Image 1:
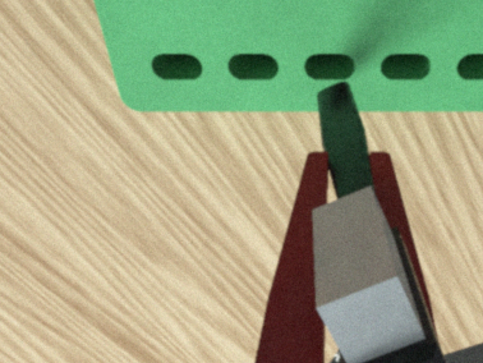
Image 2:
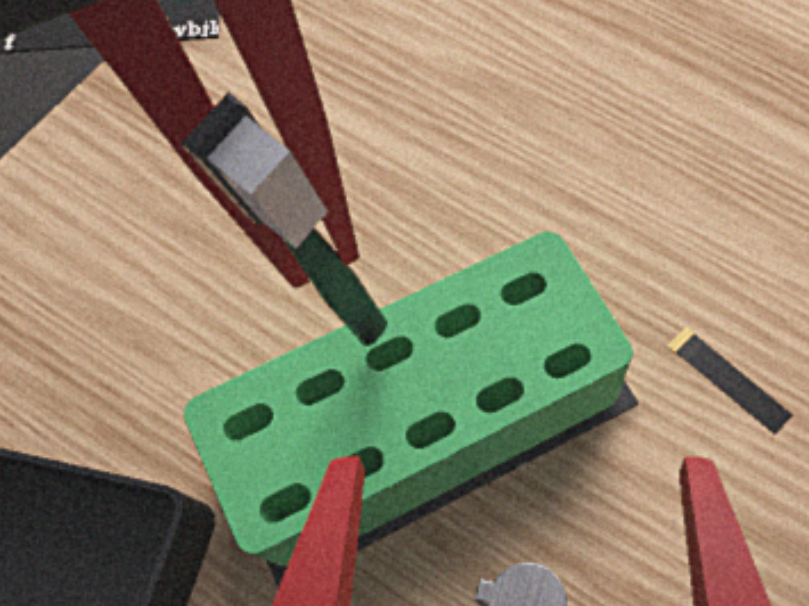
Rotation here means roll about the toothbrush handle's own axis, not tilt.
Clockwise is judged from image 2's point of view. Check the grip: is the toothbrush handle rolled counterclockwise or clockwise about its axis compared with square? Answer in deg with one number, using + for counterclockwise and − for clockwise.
22
